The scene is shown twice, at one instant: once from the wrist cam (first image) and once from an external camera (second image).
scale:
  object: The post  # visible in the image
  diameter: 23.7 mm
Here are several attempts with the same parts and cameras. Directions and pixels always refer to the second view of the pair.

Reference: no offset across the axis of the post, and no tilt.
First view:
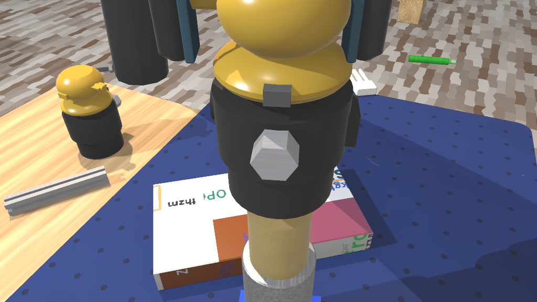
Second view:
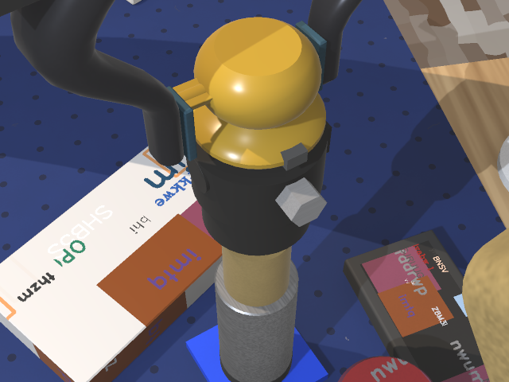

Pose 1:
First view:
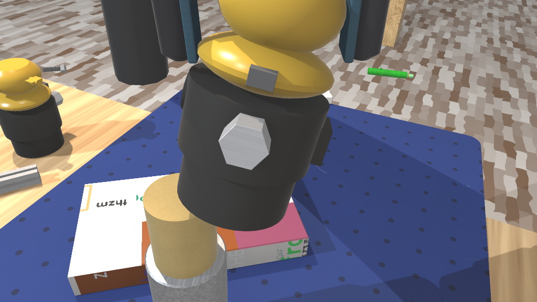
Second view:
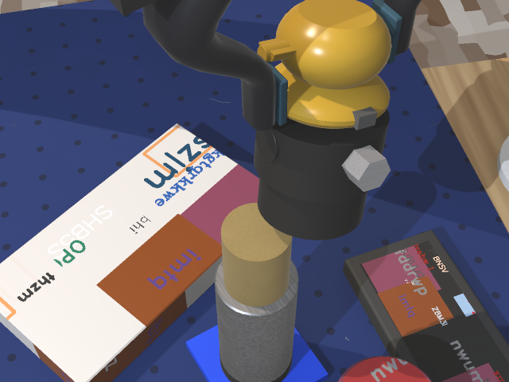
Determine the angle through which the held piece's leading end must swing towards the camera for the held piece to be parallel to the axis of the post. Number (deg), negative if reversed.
-15
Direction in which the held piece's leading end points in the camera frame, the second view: [-0.07, 0.80, 0.60]
